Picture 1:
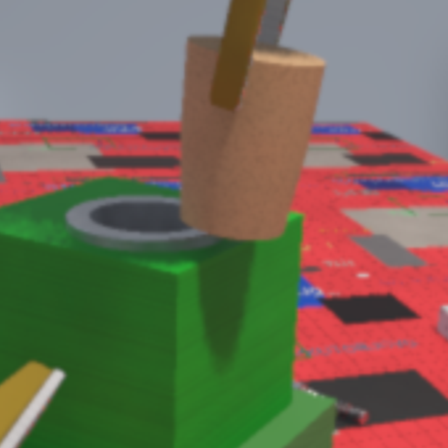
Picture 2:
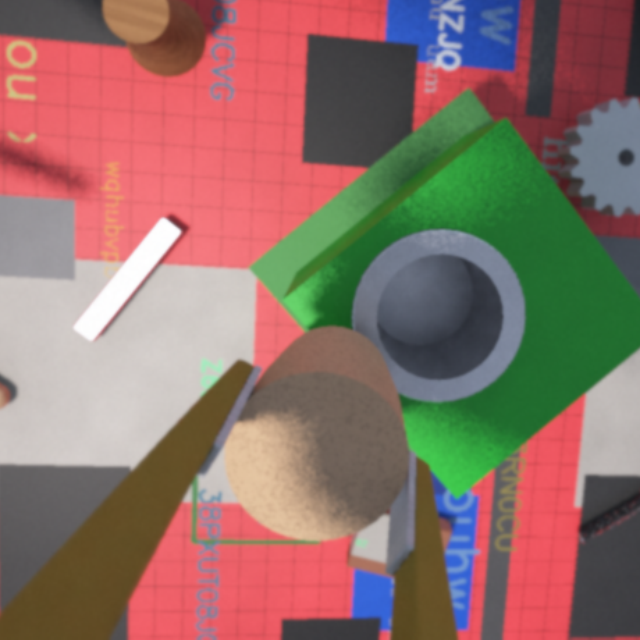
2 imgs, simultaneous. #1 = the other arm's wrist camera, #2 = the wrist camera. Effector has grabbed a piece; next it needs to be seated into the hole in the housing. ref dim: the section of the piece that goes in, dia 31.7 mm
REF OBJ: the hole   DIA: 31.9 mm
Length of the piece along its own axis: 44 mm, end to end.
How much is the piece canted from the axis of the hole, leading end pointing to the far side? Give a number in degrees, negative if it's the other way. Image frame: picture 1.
1

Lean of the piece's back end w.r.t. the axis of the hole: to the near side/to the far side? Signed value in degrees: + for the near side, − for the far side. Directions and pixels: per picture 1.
1

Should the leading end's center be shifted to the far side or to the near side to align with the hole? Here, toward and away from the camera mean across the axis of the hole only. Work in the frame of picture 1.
Far side

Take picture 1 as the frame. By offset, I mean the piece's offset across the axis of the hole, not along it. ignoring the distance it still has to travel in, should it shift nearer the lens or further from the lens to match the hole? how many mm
further from the lens, 21 mm
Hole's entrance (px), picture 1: (149, 216)
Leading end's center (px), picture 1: (232, 222)
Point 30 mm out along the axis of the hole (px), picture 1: (149, 105)
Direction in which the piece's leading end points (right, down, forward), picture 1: [-0.18, 0.91, 0.37]
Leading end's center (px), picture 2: (332, 379)
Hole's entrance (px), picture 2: (440, 317)
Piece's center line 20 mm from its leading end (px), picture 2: (326, 410)
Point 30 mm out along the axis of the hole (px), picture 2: (460, 342)
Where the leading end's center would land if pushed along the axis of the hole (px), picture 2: (332, 374)
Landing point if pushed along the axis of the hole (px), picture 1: (231, 241)

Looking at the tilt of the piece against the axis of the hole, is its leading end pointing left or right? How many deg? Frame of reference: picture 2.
Right, 3°

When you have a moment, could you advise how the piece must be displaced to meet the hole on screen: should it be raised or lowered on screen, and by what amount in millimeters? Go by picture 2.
Raised, 14 mm

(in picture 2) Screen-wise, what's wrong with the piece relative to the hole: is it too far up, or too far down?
It's too far down on the screen.
